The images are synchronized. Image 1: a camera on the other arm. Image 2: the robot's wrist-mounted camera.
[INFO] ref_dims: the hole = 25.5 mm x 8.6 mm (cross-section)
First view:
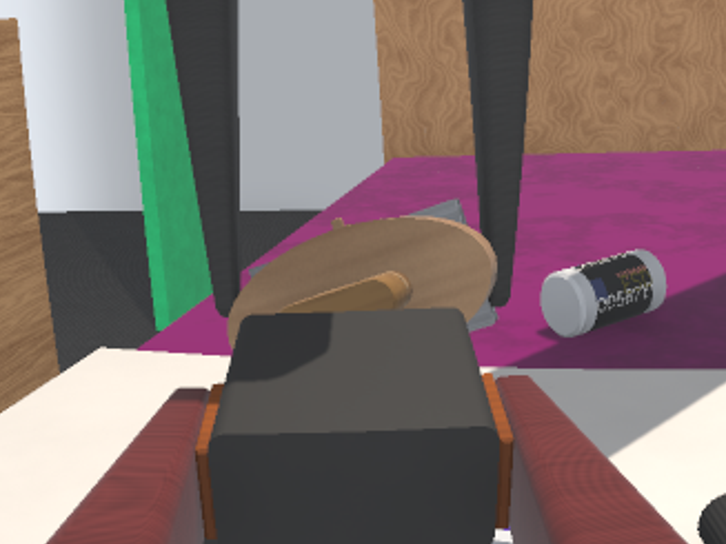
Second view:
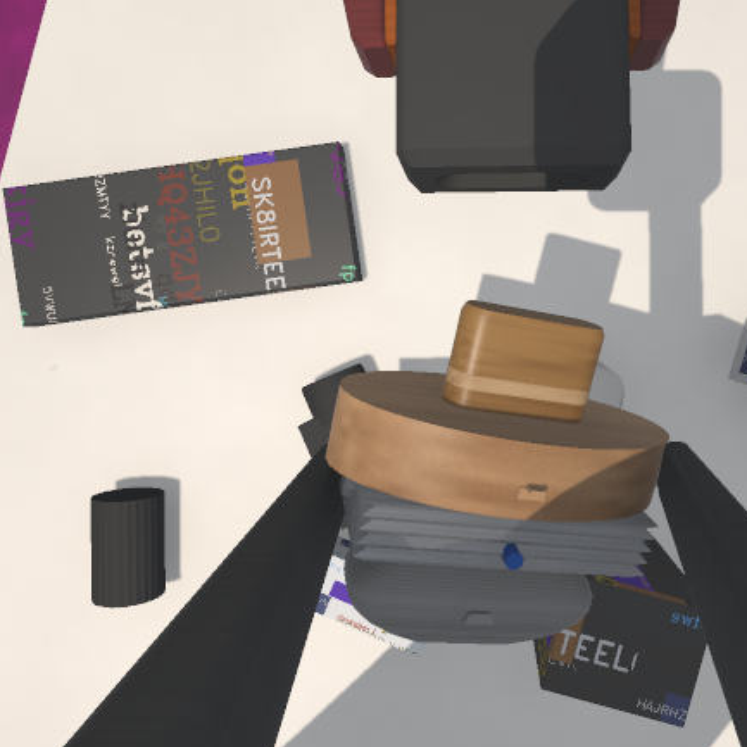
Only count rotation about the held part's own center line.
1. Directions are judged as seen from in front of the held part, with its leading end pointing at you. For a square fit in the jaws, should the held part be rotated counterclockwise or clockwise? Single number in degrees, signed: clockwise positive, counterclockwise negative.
17

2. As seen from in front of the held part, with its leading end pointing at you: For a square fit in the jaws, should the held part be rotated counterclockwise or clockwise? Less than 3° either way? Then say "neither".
clockwise
